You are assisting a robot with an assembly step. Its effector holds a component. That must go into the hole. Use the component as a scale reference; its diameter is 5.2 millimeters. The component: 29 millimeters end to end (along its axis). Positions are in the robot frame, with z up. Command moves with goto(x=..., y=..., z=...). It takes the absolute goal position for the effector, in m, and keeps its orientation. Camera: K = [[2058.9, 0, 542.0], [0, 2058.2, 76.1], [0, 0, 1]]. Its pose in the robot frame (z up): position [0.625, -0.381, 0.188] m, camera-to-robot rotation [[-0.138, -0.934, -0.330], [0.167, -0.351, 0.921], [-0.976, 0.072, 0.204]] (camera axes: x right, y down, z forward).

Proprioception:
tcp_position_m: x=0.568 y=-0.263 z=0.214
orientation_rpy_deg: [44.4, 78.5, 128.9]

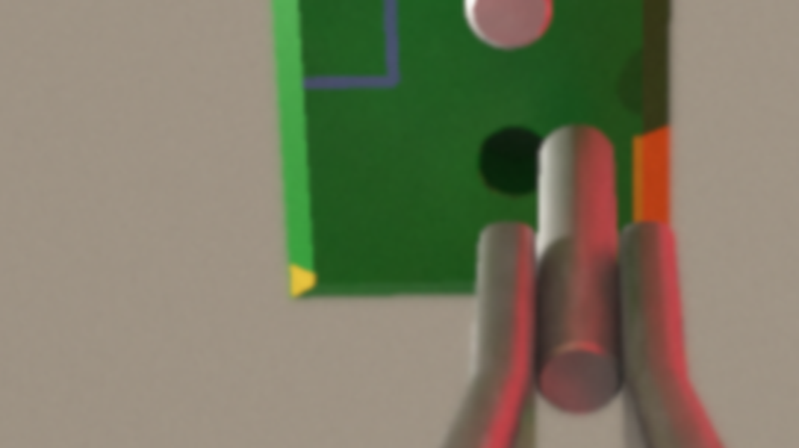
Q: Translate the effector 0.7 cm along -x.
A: goto(x=0.561, y=-0.263, z=0.214)
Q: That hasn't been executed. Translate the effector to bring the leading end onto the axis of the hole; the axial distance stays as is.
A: goto(x=0.567, y=-0.264, z=0.219)
